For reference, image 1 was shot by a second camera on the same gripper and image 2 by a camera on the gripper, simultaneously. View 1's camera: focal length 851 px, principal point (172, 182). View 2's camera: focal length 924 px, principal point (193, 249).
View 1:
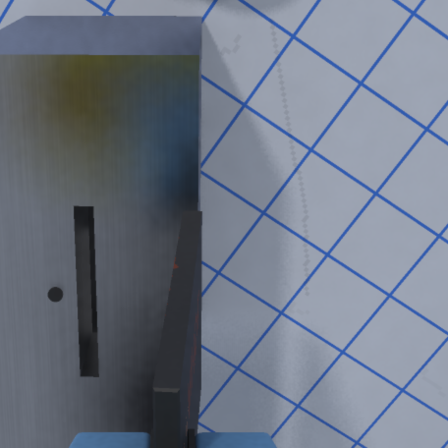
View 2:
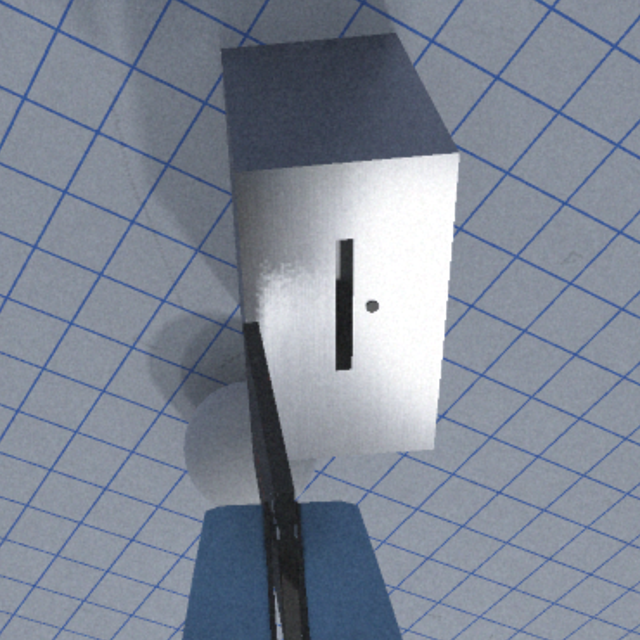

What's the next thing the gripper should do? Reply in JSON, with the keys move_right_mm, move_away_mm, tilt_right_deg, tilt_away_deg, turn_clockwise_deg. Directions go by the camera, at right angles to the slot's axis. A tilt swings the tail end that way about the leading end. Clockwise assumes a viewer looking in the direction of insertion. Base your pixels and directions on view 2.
{"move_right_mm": 14.5, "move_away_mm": -2.9, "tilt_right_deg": -3, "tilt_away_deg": 6, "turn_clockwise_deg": 0}
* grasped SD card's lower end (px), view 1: (192, 303)
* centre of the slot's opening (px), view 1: (86, 294)
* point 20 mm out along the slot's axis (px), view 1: (61, 372)
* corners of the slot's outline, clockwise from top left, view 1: (73, 206), (93, 206), (99, 377), (80, 376)
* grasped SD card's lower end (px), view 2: (255, 393)
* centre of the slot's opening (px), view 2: (344, 308)
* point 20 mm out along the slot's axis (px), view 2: (368, 405)
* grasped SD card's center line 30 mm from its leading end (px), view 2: (286, 559)
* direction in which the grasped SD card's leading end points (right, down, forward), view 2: [-0.06, -0.48, 0.88]
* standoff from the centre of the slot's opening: 11.6 mm
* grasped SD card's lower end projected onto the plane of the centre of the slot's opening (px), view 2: (249, 339)
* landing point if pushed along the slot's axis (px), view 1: (194, 264)
